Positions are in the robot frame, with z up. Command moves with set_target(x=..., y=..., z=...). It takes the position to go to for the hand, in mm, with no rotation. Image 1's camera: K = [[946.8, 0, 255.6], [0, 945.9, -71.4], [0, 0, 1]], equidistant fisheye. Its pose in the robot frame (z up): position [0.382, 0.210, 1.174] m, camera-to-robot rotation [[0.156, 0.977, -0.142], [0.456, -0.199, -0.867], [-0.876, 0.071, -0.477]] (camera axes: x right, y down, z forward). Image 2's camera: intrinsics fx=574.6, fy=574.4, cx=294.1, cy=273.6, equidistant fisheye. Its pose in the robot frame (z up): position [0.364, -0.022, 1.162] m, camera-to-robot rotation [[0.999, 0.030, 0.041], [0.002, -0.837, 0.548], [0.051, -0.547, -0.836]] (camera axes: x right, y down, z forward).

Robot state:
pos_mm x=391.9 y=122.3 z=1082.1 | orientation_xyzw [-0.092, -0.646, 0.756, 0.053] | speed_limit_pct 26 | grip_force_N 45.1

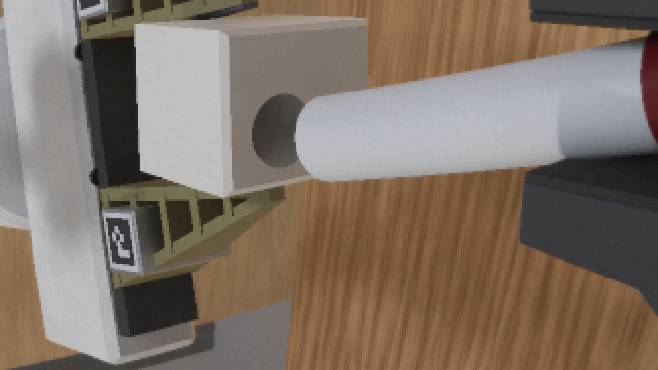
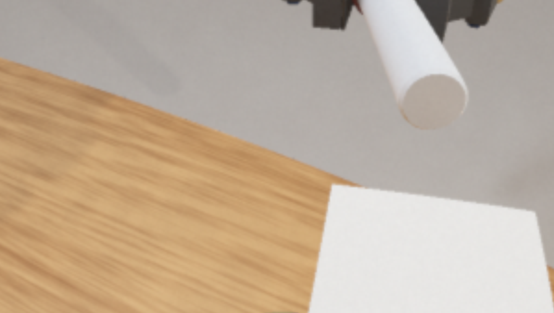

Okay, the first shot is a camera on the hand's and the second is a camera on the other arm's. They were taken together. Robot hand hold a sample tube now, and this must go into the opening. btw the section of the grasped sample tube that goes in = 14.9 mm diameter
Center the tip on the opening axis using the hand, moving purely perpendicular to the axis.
set_target(x=396.7, y=119.3, z=1068.0)
